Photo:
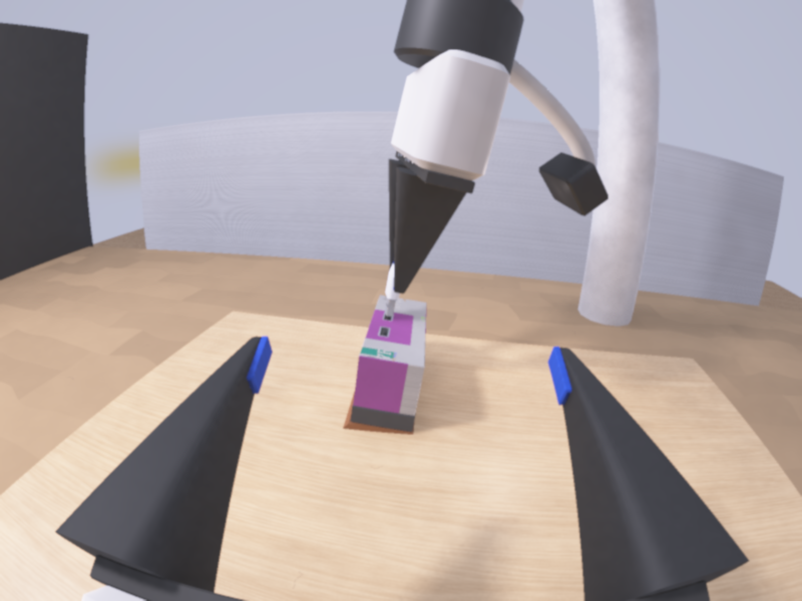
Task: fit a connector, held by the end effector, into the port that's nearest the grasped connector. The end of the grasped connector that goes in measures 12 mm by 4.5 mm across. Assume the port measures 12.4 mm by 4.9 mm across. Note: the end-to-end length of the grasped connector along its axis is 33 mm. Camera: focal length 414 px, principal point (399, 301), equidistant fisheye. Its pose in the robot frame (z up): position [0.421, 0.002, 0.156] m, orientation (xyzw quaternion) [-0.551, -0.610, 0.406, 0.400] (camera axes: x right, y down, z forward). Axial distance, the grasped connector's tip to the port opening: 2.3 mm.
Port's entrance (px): (388, 316)
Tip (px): (388, 313)
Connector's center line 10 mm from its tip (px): (391, 299)
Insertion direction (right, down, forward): [-0.15, 0.92, 0.36]
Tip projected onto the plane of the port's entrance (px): (388, 316)
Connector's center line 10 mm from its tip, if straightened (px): (390, 299)
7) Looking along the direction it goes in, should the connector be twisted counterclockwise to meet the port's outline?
No.
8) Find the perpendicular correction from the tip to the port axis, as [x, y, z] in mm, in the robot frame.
[-0.1, 0.1, 0.0]
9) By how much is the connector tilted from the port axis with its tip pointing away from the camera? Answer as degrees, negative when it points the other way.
-4
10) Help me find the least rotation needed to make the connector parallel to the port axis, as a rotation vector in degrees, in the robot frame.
[2, 4, 0]
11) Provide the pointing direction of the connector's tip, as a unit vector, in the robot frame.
[0.07, -0.14, -0.99]
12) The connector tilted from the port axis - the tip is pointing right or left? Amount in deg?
2° left
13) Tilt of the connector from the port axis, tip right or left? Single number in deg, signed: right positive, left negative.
-2
